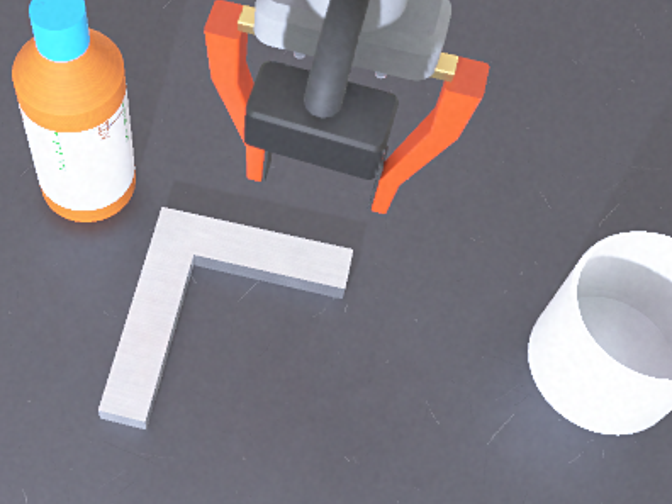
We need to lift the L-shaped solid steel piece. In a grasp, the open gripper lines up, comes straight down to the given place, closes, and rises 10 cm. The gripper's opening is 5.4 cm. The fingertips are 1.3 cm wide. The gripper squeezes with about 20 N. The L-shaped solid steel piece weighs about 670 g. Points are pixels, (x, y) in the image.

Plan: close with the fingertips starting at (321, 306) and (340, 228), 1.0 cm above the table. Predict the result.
It swings in the fingers, since they grip too far from its center of mass.
